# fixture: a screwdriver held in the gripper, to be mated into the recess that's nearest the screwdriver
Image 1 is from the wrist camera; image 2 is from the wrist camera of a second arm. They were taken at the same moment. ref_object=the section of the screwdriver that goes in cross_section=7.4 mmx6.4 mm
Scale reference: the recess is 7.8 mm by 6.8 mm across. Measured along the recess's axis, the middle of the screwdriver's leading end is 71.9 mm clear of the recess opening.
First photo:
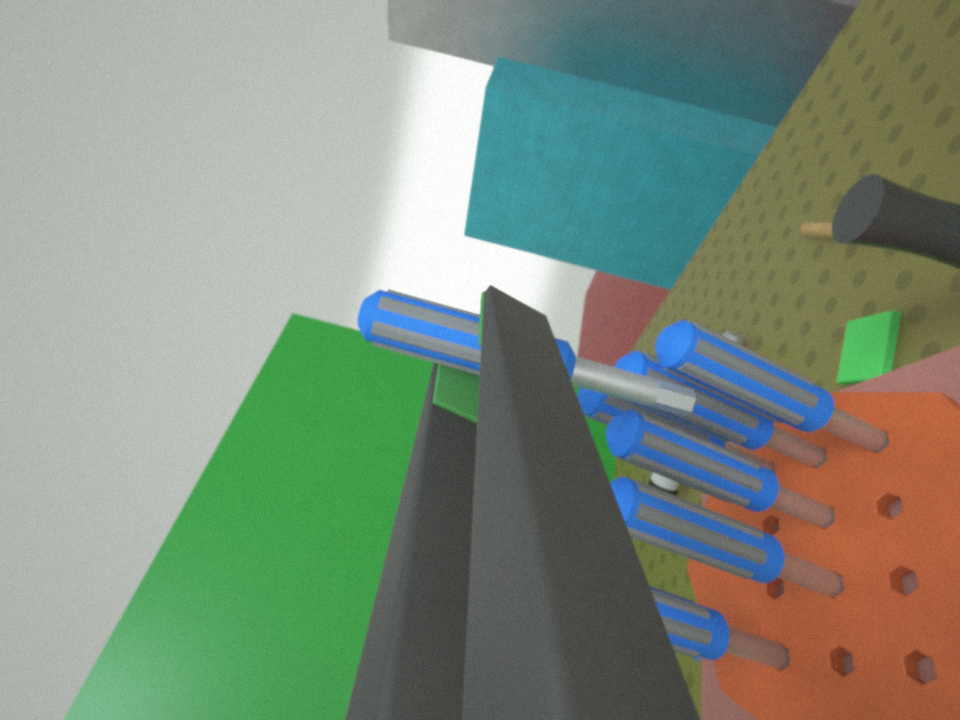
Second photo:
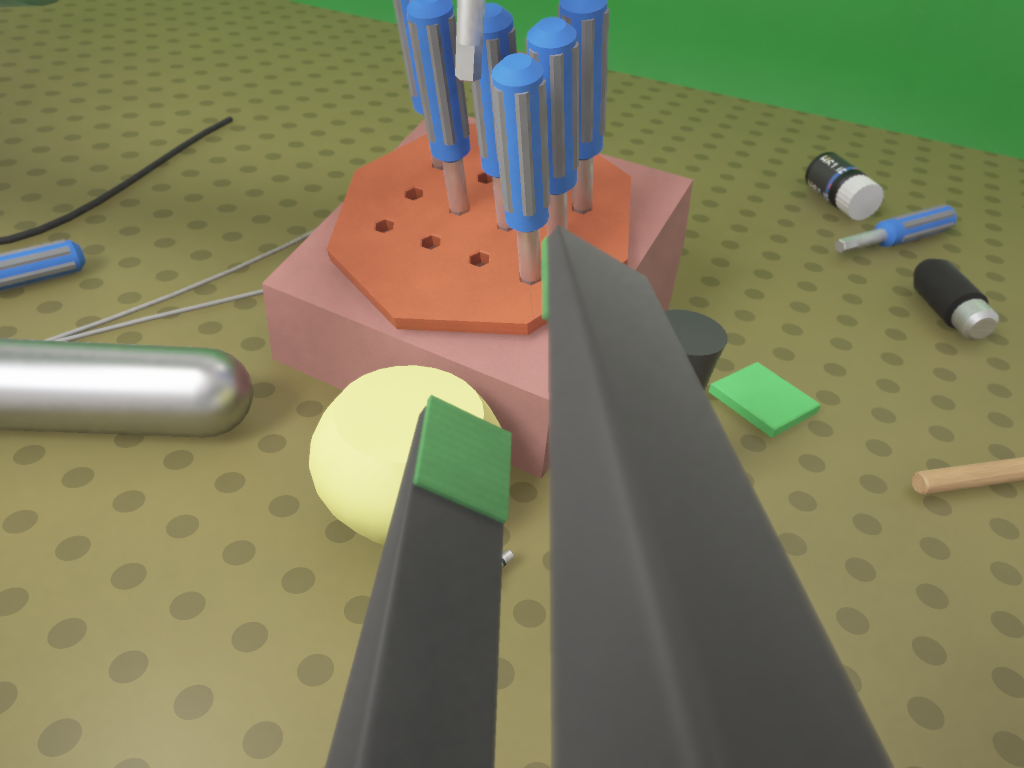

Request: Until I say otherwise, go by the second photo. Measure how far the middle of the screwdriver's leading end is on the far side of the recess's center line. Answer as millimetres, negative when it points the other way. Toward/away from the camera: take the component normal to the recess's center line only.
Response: -3
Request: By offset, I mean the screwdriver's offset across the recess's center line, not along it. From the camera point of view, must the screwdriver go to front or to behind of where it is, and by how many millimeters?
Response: To behind, 3 mm
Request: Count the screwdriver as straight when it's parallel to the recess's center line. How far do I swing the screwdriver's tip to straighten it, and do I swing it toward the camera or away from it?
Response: 13°, away from the camera
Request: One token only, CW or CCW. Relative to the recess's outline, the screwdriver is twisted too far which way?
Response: CCW
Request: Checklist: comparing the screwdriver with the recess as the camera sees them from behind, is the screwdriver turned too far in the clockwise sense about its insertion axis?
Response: No
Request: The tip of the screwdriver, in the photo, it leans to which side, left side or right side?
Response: left
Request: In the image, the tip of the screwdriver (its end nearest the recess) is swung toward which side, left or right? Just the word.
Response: left
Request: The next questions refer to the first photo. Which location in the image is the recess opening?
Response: [887, 505]
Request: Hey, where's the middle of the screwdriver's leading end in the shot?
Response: [690, 403]
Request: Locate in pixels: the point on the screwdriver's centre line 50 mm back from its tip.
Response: [507, 352]
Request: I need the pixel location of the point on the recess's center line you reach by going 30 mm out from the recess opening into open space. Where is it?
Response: [810, 471]
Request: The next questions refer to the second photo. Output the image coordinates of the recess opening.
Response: [479, 258]
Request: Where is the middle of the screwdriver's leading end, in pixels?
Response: [467, 78]
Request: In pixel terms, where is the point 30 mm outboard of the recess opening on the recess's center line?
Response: [470, 191]
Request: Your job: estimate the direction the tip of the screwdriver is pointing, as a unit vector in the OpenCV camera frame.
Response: [-0.08, 0.77, 0.63]
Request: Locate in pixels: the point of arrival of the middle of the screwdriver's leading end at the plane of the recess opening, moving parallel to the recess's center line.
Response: [489, 262]
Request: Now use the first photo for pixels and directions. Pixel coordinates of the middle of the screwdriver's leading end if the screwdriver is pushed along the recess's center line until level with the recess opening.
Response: [885, 491]
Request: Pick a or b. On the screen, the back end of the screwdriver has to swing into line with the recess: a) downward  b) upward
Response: b
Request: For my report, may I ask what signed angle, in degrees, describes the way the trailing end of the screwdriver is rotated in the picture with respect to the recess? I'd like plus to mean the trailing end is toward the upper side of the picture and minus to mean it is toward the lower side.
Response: -9°
